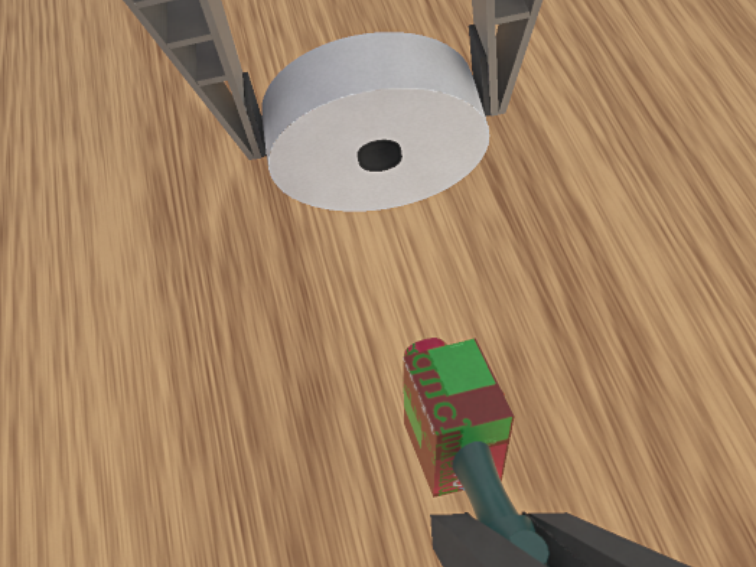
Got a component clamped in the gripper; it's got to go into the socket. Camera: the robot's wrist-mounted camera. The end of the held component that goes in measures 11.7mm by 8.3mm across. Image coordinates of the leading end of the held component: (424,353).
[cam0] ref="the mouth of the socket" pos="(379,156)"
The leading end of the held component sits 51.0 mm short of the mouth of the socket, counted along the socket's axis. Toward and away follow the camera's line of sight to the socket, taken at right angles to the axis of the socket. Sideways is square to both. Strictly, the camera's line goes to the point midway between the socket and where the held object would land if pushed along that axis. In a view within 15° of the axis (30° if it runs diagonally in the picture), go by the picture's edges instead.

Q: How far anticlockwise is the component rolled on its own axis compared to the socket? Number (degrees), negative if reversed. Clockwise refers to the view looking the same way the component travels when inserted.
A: -6

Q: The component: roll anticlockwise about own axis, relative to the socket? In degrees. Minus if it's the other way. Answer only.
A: -6

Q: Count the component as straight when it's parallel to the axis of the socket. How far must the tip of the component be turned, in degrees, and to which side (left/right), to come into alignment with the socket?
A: 11 degrees, right

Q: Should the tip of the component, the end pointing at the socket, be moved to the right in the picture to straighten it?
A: Yes

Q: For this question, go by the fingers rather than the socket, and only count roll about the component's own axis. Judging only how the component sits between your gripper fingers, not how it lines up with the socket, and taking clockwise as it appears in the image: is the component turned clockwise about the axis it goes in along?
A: No

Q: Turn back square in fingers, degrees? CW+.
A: +9°

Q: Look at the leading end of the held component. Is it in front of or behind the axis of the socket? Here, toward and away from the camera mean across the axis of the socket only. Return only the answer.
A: in front

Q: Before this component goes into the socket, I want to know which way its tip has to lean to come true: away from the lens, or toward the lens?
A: Toward the lens

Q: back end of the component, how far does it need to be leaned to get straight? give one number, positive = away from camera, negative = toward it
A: +4°

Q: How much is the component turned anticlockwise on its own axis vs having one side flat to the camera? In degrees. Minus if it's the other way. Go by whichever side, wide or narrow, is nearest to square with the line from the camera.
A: -11
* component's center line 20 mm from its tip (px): (468,453)
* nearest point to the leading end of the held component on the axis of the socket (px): (424,367)
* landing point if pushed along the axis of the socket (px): (377,138)
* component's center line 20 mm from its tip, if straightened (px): (447,460)
